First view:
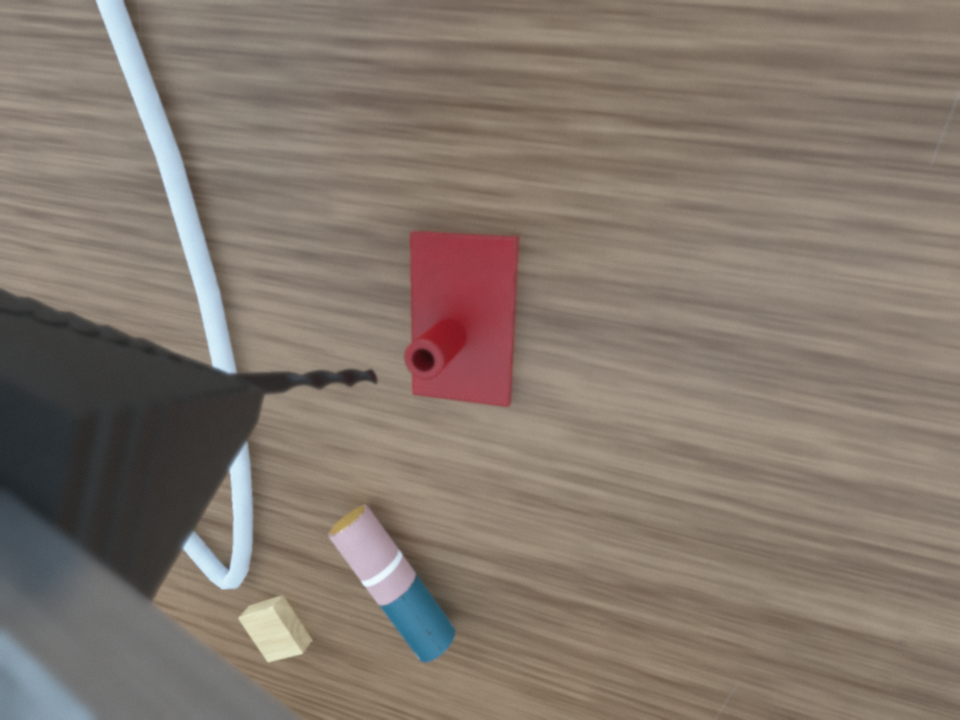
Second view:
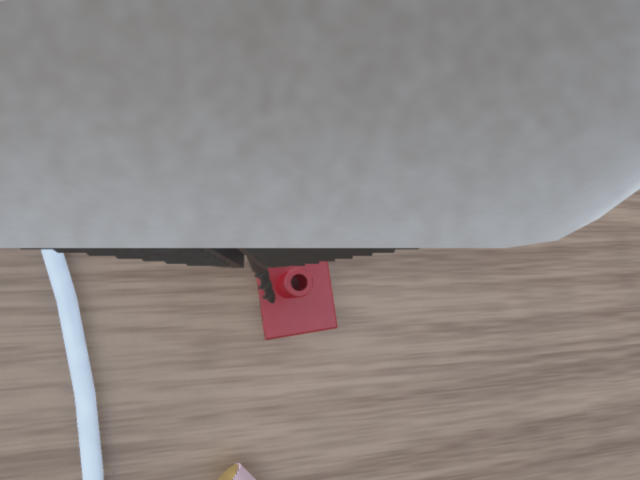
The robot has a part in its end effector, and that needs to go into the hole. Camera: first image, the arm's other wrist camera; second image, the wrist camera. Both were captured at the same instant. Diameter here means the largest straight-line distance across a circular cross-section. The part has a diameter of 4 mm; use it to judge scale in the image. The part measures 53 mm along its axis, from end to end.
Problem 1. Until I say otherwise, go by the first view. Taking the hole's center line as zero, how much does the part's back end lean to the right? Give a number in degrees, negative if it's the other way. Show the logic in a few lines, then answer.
Leading end at (373, 376)
30 mm back along its center line: (276, 382)
If it were straight, that would be at (301, 433)
The difference has a component of 26.3 px to the left
At about 4.98 px/mm, that's 26.3 / 4.98 = 5.3 mm
Its back end leans asin(5.3 / 30) = 10° that way, so its leading end points to the right
=> -10

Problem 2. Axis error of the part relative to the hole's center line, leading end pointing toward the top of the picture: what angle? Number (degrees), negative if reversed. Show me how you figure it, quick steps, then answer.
Leading end at (373, 376)
30 mm back along its center line: (276, 382)
If it were straight, that would be at (301, 433)
The difference has a component of 44.5 px toward the top of the picture
At about 5.17 px/mm, that's 44.5 / 5.17 = 8.6 mm
Its back end leans asin(8.6 / 30) = 17° that way, so its leading end points toward the bottom of the picture
=> -17

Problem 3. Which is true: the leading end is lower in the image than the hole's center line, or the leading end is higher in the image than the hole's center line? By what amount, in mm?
Lower, 3.7 mm

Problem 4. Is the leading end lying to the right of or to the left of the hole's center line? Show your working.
Leading end at (373, 376), hole at (423, 360)
Gap along the axis ≈ 3.9 mm
Pushed straight in, it lands at (380, 371)
Its miss has a component of 43.7 px to the left
Scale that way ≈ 4.03 px/mm
Offset = 43.7 / 4.03 = 10.8 mm
=> Left

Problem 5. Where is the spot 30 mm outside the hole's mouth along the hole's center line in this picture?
(365, 412)

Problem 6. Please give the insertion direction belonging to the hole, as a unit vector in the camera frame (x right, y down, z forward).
[0.26, -0.30, 0.92]

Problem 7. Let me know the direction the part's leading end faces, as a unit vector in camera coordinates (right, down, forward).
[0.41, 0.00, 0.91]

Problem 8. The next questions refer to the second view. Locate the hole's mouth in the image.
(299, 282)

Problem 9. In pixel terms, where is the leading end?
(269, 298)

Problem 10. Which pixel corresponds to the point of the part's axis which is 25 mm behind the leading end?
(260, 271)

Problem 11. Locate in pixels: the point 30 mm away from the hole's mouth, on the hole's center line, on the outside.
(322, 275)

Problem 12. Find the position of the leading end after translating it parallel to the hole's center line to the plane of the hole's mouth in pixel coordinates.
(268, 299)
